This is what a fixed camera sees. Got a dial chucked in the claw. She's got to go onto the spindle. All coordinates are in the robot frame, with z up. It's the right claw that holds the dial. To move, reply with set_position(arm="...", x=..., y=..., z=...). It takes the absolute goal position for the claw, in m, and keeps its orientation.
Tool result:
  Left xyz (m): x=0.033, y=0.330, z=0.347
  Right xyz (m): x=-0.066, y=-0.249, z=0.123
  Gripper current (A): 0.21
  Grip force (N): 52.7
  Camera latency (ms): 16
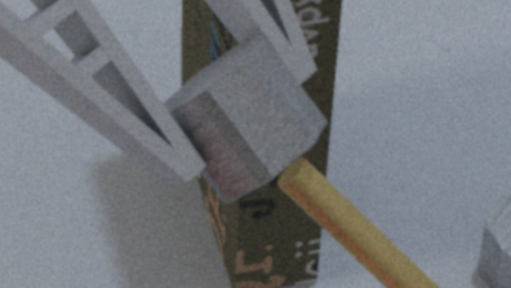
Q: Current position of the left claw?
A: x=0.033, y=0.330, z=0.347
